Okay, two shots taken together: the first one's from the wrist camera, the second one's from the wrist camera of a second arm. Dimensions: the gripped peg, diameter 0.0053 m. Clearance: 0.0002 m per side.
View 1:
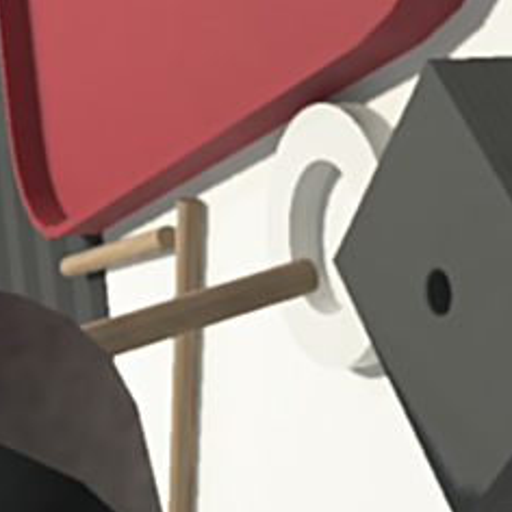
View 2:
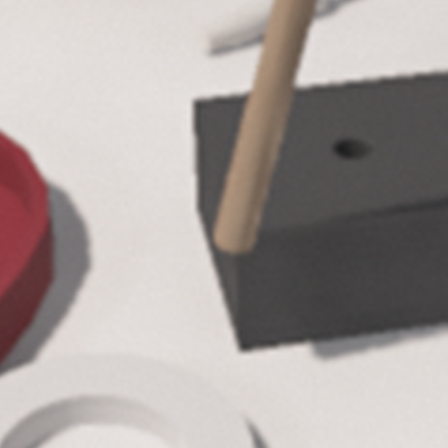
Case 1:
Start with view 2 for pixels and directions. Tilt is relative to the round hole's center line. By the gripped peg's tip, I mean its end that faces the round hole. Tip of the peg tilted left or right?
Left

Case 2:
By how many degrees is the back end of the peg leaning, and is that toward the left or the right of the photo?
13°, toward the right.

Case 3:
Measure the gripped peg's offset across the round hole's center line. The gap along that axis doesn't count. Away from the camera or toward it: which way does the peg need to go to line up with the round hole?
away

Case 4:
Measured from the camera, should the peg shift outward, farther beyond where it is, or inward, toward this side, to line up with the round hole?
Outward

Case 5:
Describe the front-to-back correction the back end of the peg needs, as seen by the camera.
Leaning toward the camera

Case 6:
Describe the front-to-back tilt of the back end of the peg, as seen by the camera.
Leaning away from the camera

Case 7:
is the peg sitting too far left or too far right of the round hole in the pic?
too far left
